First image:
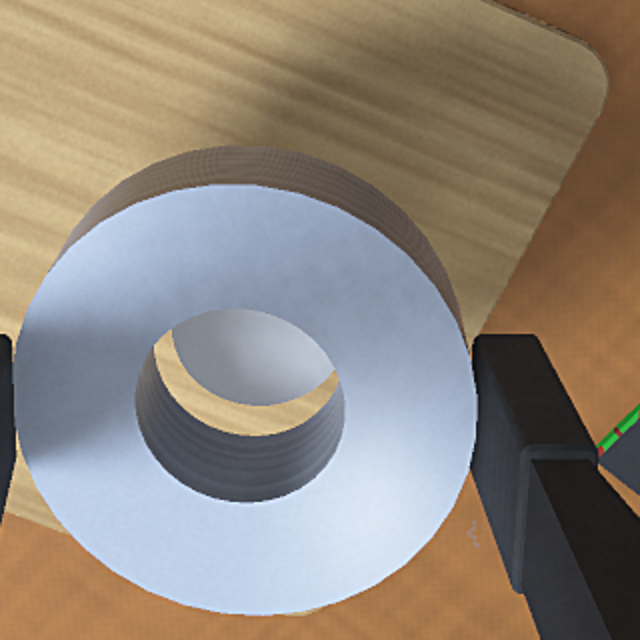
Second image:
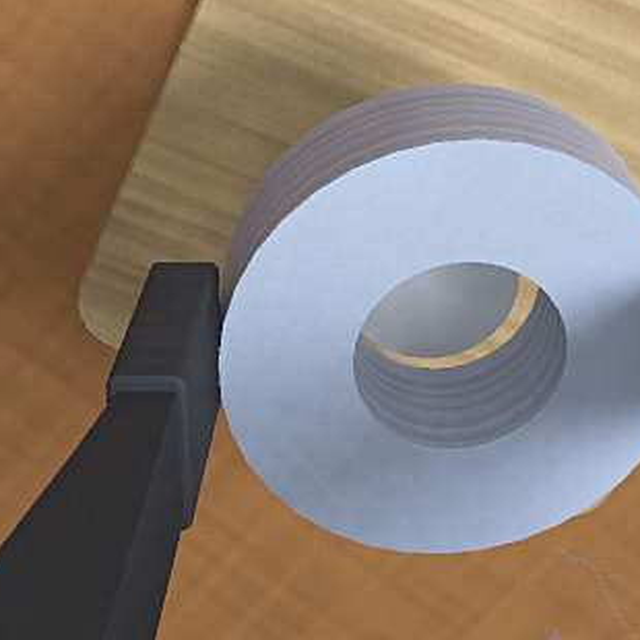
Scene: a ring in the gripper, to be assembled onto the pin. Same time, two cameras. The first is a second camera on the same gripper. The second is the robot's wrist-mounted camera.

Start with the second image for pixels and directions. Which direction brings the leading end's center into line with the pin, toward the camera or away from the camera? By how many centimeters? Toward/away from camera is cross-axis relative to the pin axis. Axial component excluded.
Away, 0.11 cm

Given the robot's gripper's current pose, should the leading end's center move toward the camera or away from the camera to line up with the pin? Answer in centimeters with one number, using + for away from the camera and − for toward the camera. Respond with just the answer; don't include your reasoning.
0.11

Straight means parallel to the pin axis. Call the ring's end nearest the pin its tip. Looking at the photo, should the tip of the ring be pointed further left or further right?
It should be pointed further right.

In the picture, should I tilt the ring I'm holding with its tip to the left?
No

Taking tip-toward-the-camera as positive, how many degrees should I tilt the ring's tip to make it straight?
-3 degrees

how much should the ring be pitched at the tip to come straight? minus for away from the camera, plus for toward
-3°
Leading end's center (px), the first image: (248, 347)
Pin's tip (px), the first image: (260, 326)
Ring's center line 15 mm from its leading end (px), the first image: (239, 404)
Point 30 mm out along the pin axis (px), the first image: (274, 458)
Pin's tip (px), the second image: (428, 276)
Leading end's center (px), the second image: (442, 283)
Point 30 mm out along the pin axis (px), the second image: (432, 417)
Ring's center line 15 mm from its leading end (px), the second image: (460, 354)
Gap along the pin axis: 0.37 cm
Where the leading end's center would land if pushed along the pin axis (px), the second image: (441, 269)
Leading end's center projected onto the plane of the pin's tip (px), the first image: (247, 333)

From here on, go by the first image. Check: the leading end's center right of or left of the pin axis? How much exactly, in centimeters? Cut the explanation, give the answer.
Left, 0.19 cm

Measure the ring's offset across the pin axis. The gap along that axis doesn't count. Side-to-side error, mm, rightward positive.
-1.9 mm

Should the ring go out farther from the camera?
No

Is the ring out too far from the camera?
Yes
